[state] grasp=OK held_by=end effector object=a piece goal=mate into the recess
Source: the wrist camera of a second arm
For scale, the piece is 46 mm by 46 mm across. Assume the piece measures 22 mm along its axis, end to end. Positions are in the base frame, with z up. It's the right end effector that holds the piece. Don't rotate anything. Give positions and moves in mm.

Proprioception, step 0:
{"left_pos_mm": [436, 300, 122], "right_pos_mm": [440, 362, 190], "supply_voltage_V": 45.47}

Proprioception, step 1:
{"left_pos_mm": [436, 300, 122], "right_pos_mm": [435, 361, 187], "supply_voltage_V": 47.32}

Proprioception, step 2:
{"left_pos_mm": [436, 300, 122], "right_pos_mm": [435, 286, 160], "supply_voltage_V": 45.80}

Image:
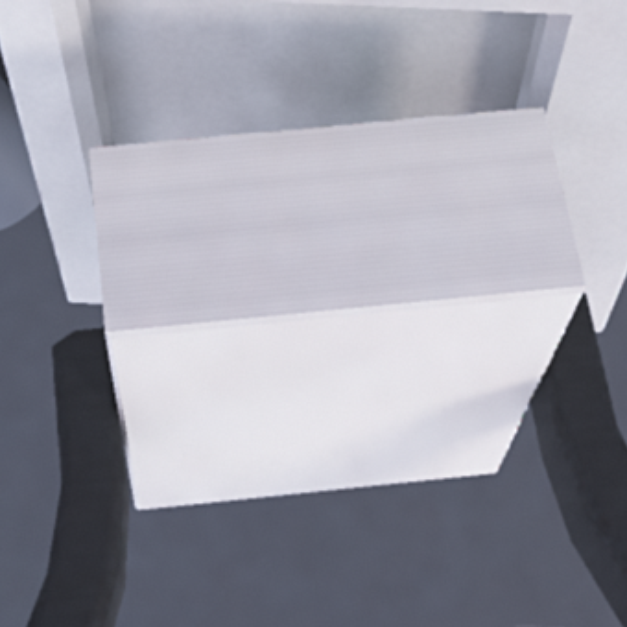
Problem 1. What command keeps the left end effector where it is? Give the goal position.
[436, 300, 122]

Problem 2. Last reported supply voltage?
45.80 V
